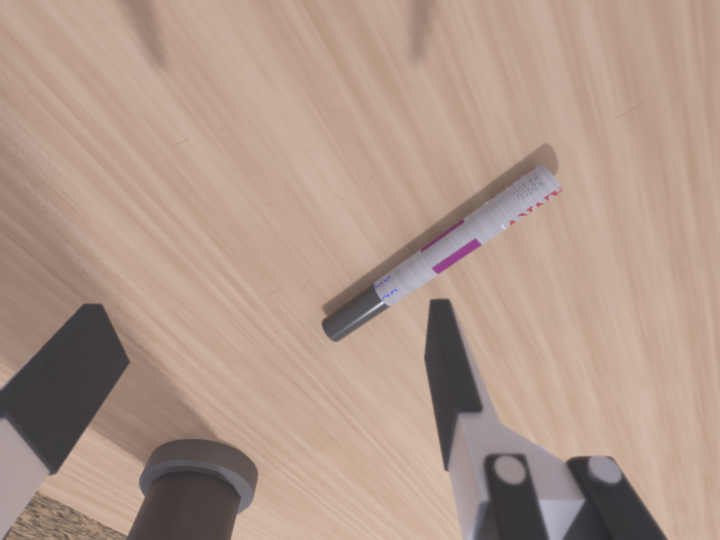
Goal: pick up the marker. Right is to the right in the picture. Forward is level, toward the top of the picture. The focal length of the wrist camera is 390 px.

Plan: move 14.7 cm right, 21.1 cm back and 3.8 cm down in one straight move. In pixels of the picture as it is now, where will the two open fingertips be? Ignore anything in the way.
[479, 532] and [612, 531]

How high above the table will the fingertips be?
6.1 cm

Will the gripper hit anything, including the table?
No.

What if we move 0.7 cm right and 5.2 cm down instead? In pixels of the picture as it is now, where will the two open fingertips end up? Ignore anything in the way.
[204, 243] and [425, 240]

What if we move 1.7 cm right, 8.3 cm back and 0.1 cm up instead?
[231, 492] and [450, 491]

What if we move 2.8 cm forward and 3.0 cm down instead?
[137, 199] and [421, 194]

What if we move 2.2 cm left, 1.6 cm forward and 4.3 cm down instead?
[105, 217] and [351, 212]

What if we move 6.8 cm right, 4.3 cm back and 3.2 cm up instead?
[358, 532] and [678, 530]

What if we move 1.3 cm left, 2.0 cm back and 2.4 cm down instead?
[135, 329] and [374, 326]

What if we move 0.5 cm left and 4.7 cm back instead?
[149, 434] and [399, 432]
